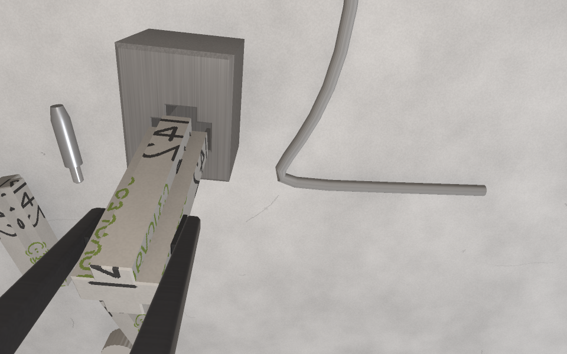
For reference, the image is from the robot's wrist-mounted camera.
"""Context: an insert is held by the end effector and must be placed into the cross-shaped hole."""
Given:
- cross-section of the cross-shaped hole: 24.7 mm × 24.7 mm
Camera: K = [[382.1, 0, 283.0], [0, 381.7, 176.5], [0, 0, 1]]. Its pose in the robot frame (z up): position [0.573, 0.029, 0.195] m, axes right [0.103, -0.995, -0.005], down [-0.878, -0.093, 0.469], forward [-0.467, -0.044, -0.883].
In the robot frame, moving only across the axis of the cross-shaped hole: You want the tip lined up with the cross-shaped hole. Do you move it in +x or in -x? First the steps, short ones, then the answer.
Move right ≈ 0.1 mm, along [0.10, -0.99, 0.00]
Move down in the image ≈ -1.0 mm, along [-0.99, -0.10, 0.00]
x: 0.1 × 0.1 + -1.0 × -0.99 = 1.0 mm
=> +x
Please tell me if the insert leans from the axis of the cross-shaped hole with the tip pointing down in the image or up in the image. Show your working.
Tip at [179, 139]
50 mm back along its center line: [142, 231]
If it were straight, that would be at [139, 202]
The difference has a component of 31.9 px down in the image
At about 2.72 px/mm, that's 31.9 / 2.72 = 11.7 mm
Its rear end leans asin(11.7 / 50) = 14° that way, so its tip points up in the image
=> Up
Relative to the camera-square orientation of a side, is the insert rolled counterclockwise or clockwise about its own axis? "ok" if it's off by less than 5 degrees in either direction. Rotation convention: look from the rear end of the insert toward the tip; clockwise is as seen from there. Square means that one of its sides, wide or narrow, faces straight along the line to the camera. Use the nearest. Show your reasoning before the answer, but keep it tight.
Across its tip, its midline runs from [152, 136] to [206, 142]
Square to the camera, that would run from [153, 129] to [205, 149]
So it's rolled about 21° counterclockwise
=> Counterclockwise
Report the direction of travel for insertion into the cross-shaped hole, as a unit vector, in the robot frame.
[0.00, 0.00, -1.00]
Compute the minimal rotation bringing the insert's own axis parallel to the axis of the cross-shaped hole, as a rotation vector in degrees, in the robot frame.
[0, 14, 0]
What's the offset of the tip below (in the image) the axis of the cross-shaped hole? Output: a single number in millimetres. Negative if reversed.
1.0
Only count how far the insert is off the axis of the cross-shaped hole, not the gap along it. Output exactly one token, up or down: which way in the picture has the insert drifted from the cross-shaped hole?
down
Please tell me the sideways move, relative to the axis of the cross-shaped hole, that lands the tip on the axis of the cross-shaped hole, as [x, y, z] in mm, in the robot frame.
[1.0, 0.0, 0.0]
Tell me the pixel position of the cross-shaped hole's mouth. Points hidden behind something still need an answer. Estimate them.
[181, 134]
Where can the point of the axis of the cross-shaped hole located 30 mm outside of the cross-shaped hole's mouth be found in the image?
[160, 166]
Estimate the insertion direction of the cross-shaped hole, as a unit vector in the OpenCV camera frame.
[0.01, -0.47, 0.88]
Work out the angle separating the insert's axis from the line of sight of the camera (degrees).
39 degrees
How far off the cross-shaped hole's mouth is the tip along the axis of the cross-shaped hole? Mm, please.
2.8 mm
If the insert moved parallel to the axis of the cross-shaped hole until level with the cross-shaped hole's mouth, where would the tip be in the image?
[181, 137]
